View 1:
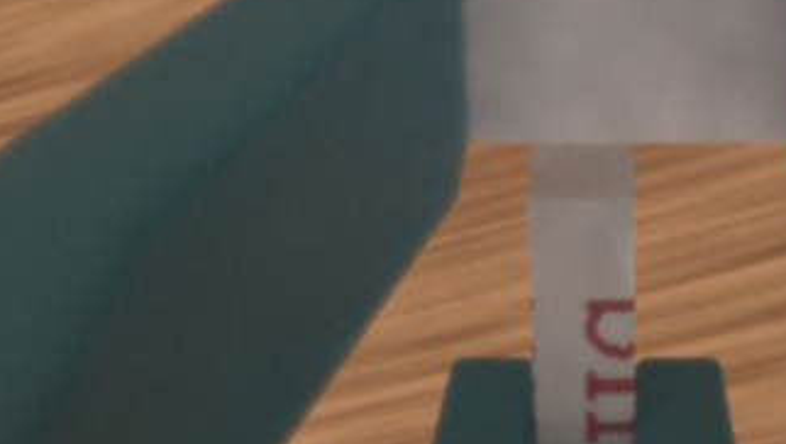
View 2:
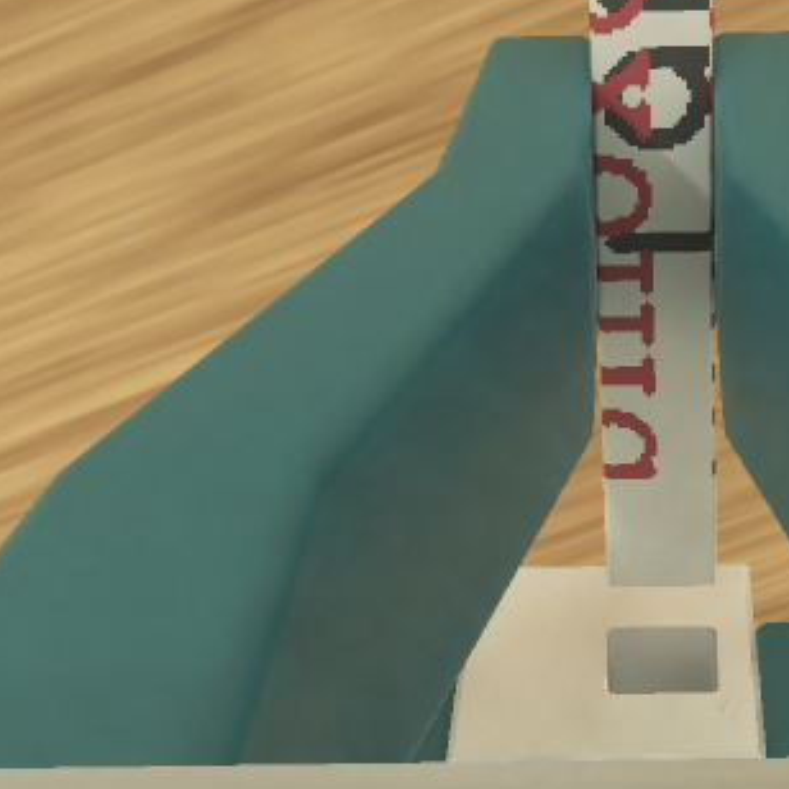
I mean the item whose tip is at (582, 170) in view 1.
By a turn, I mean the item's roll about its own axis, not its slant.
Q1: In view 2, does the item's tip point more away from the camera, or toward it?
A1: away

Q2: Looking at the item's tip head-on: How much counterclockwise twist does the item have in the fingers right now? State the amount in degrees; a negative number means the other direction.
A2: 0.0
